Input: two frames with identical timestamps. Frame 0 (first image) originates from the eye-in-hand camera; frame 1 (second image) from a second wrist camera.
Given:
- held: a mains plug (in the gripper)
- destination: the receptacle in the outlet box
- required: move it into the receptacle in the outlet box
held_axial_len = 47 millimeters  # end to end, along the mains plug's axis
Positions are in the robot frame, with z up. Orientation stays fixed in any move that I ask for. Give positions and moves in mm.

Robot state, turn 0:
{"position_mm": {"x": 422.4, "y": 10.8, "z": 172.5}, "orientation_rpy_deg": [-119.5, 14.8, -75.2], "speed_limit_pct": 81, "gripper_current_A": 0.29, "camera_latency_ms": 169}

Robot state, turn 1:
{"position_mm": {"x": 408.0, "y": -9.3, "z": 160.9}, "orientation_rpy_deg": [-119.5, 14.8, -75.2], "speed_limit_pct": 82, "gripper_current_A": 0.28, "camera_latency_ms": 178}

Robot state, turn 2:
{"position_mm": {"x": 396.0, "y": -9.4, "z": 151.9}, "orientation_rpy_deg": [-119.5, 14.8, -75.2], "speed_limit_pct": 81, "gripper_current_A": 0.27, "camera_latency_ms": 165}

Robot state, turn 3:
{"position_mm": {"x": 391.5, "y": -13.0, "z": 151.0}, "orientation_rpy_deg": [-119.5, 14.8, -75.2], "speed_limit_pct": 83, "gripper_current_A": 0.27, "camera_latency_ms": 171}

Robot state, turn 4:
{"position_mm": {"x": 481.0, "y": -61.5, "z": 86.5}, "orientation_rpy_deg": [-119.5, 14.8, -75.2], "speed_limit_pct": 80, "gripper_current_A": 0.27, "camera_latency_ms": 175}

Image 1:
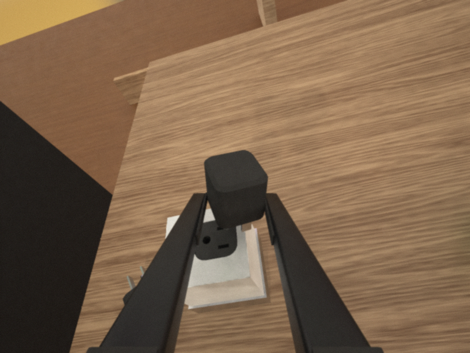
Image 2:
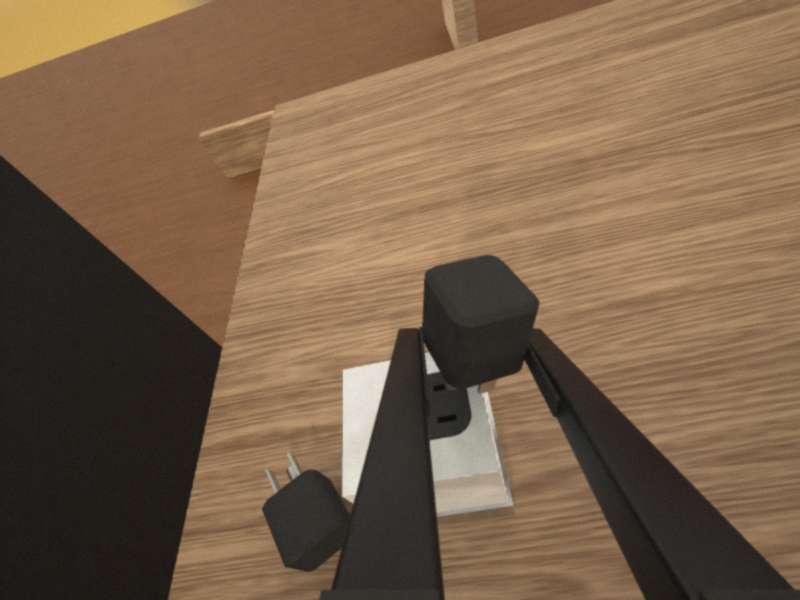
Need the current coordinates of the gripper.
{"x": 481.0, "y": -61.5, "z": 86.5}
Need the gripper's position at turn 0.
{"x": 422.4, "y": 10.8, "z": 172.5}
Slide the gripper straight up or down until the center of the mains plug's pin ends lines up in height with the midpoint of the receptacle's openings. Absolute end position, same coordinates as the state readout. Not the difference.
{"x": 481.0, "y": -61.5, "z": 83.1}
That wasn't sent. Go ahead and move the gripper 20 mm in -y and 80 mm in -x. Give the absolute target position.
{"x": 401.0, "y": -81.5, "z": 86.5}
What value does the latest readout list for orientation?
[-119.5, 14.8, -75.2]
